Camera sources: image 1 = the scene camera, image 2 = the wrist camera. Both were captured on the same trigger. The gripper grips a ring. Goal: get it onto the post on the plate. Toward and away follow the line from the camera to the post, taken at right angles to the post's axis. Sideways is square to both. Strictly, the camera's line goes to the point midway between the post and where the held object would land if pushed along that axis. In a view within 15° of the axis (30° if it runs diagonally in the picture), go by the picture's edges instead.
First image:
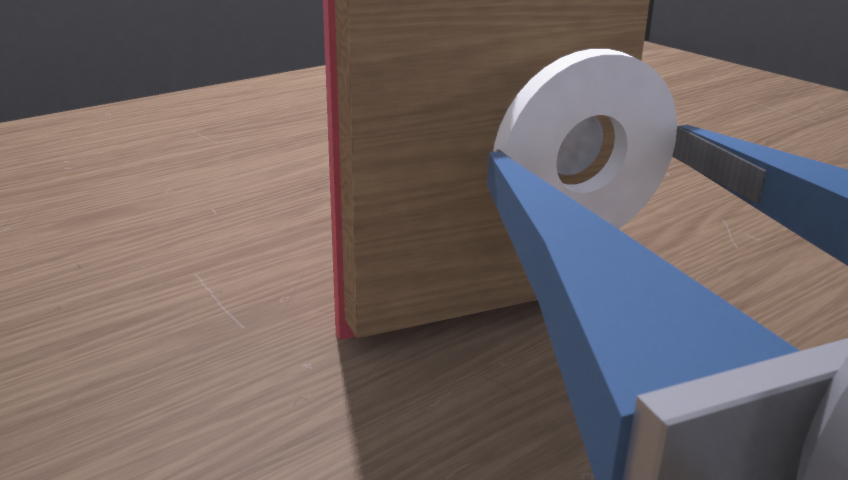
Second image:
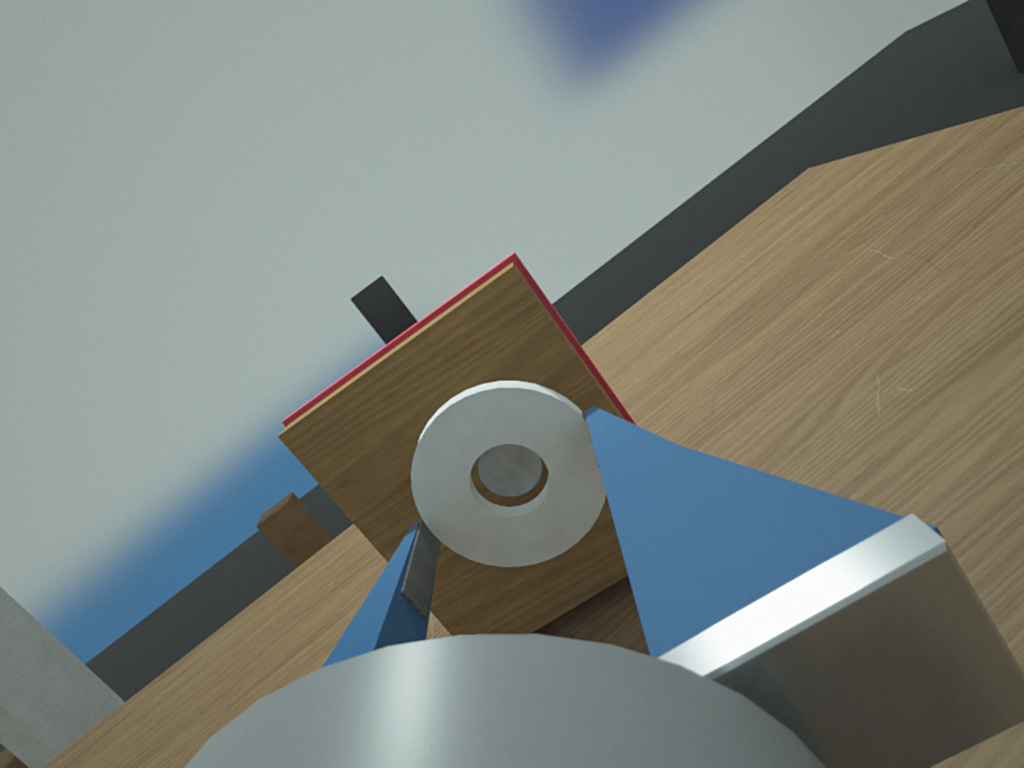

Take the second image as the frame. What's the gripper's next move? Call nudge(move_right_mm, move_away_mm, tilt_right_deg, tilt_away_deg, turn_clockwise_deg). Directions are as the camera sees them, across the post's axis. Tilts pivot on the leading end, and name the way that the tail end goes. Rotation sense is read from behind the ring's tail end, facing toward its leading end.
nudge(0.0, 0.0, 0, 0, 0)

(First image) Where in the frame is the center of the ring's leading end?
x=580, y=147

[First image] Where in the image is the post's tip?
x=574, y=143

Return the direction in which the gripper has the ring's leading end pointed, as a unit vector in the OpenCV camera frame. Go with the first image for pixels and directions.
[-0.38, -0.43, 0.82]

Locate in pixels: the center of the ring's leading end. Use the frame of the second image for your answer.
x=509, y=471

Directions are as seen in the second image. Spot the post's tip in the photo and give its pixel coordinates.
x=509, y=467

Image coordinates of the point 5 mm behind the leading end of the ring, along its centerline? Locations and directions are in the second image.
x=509, y=480

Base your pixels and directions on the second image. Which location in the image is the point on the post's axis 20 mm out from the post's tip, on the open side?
x=508, y=502

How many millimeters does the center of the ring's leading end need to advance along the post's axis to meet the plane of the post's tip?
2.7 mm

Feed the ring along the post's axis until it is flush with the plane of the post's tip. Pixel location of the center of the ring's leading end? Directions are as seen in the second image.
x=509, y=467

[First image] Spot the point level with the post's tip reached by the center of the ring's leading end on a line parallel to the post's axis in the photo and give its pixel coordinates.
x=574, y=143
